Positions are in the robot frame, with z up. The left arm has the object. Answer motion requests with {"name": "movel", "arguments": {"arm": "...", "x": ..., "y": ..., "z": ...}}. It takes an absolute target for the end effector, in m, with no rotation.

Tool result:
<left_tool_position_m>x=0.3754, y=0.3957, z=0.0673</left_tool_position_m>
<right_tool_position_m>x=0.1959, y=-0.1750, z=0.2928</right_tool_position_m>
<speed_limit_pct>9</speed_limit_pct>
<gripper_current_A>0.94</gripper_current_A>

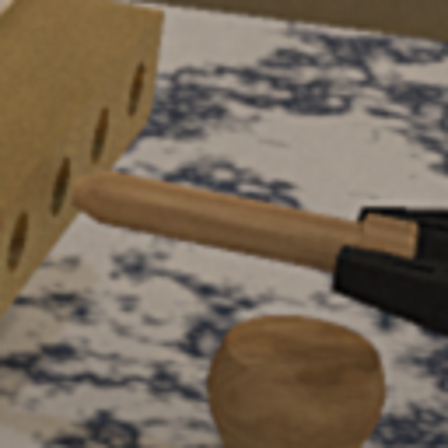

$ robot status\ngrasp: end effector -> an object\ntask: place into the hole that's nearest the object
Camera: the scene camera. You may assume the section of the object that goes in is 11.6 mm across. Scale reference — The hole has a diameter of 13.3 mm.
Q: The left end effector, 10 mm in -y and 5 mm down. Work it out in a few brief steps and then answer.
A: Now at x=0.3754, y=0.3957, z=0.0673
Move by x=0.0000, y=-0.0100, z=-0.0050
x: 0.3754 + 0.0000 = 0.3754
y: 0.3957 - 0.0100 = 0.3857
z: 0.0673 - 0.0050 = 0.0623
=> {"name": "movel", "arguments": {"arm": "left", "x": 0.3754, "y": 0.3857, "z": 0.0623}}
